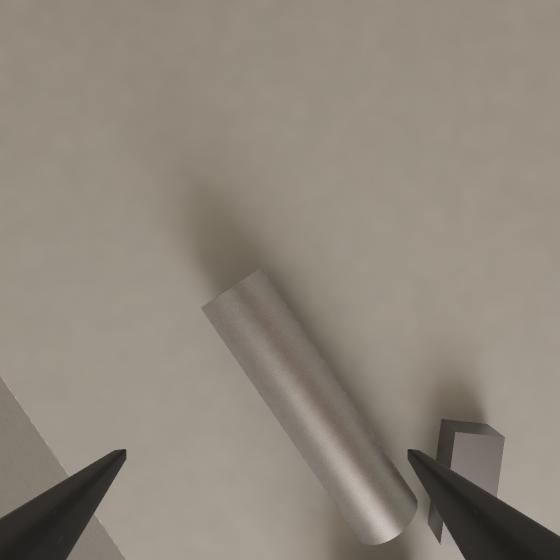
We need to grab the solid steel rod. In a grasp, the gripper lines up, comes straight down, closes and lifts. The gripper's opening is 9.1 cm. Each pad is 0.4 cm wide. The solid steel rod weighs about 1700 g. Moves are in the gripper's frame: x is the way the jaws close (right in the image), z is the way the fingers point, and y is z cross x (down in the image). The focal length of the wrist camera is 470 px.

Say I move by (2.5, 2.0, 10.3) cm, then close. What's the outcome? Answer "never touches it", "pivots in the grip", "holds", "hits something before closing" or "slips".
slips
